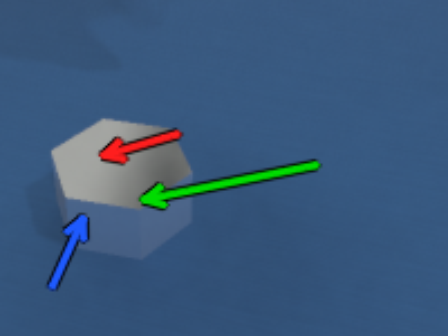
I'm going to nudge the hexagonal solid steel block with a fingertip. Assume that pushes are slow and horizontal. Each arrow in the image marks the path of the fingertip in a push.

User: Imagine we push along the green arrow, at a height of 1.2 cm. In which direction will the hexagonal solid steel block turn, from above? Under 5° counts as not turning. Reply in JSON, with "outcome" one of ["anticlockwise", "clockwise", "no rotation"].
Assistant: {"outcome": "clockwise"}
